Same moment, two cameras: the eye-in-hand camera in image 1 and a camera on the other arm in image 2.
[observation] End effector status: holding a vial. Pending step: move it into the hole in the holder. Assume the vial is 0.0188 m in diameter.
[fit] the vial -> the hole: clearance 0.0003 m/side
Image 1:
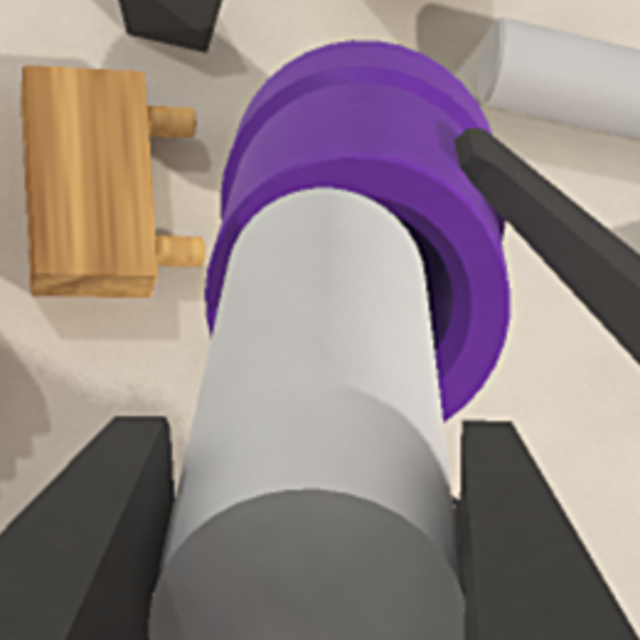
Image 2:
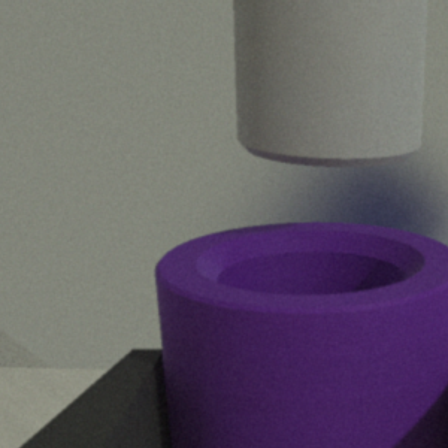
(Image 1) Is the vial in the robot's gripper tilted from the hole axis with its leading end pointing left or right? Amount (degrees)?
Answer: 1° left

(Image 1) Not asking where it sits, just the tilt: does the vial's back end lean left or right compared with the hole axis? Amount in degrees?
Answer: 1° right

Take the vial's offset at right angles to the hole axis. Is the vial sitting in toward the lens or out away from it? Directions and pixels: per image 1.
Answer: in

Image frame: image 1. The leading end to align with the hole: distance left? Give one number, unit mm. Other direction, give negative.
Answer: -3.3

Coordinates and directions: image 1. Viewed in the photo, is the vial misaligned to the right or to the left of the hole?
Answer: Left

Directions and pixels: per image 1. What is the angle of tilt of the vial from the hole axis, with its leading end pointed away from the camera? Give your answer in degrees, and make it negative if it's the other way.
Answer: +1

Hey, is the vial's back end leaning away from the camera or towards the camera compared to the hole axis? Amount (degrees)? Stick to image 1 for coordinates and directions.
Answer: 1° towards

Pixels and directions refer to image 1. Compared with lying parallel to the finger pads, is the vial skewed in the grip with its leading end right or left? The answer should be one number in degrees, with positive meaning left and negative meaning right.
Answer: +2
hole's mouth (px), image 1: (358, 306)
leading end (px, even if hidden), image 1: (326, 283)
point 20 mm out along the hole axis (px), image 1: (354, 376)
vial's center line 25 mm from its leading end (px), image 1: (322, 369)
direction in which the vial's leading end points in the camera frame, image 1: [-0.08, -0.44, 0.89]
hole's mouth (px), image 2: (311, 259)
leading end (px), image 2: (329, 150)
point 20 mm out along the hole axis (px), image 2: (305, 51)
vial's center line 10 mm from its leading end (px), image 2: (330, 47)
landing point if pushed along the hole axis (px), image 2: (331, 244)
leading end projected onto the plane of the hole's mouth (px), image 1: (329, 253)

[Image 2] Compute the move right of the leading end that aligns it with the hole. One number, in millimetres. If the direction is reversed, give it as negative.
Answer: -2.1

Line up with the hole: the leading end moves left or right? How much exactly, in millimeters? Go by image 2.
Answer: 2.1 mm left
